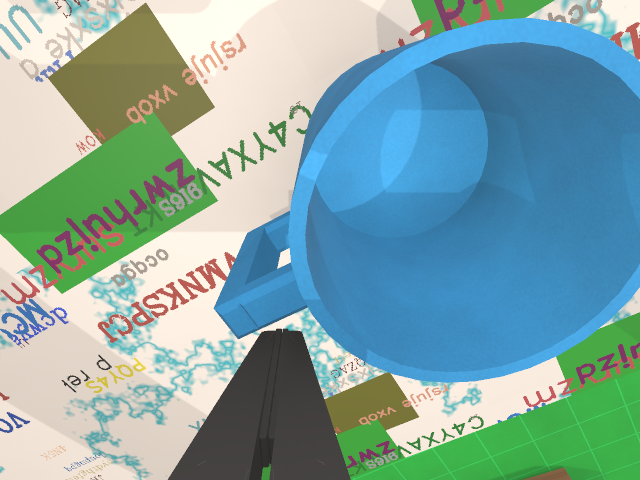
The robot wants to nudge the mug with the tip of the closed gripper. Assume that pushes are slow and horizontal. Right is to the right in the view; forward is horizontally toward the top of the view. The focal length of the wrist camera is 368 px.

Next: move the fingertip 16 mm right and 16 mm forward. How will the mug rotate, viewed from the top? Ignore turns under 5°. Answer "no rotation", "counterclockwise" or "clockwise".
no rotation

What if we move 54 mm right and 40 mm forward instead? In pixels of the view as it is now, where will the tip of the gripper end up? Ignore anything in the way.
[500, 209]

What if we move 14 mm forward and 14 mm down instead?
[285, 273]
